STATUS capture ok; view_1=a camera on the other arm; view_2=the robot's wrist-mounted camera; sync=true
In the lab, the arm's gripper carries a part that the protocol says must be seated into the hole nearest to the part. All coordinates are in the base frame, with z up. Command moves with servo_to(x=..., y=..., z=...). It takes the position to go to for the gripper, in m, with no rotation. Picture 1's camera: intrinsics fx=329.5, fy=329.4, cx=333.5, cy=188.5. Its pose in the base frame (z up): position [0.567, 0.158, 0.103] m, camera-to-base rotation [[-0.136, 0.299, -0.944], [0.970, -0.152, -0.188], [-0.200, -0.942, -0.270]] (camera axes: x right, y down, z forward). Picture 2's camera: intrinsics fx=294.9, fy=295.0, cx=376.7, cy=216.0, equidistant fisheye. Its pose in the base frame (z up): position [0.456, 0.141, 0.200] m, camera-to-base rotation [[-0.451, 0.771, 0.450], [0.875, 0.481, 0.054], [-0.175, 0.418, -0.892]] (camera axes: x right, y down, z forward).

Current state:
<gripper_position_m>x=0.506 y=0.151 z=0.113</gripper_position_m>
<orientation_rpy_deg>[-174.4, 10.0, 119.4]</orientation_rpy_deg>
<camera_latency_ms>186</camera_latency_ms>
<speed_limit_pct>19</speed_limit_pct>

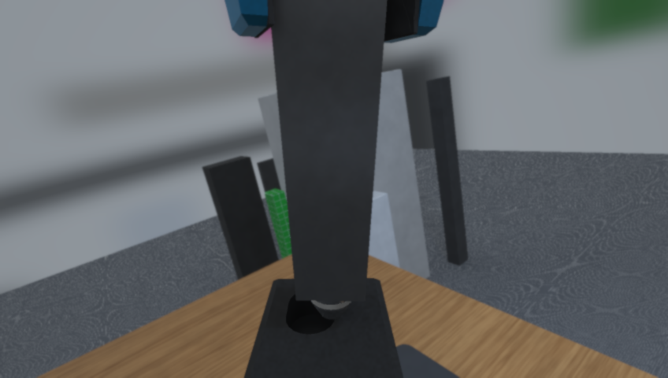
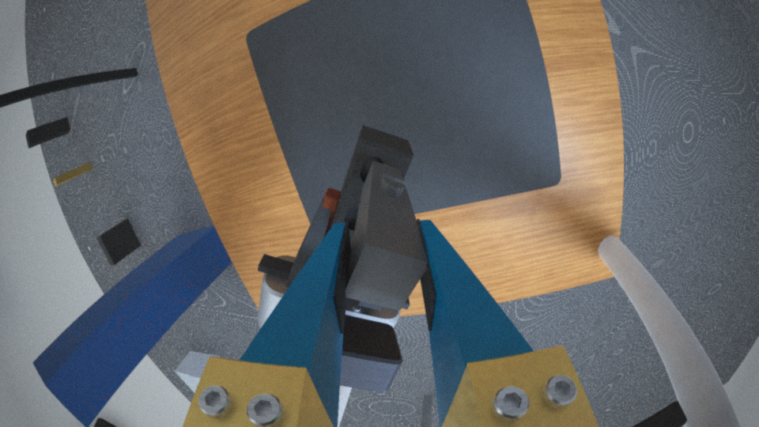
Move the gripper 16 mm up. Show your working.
Now at x=0.506 y=0.151 z=0.113
Move by x=0.000 y=0.000 z=0.016
x: 0.506 + 0.000 = 0.506
y: 0.151 + 0.000 = 0.151
z: 0.113 + 0.016 = 0.129
Answer: servo_to(x=0.506, y=0.151, z=0.129)
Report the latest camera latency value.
186 ms
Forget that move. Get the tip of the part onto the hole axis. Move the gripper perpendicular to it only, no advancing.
servo_to(x=0.507, y=0.146, z=0.114)
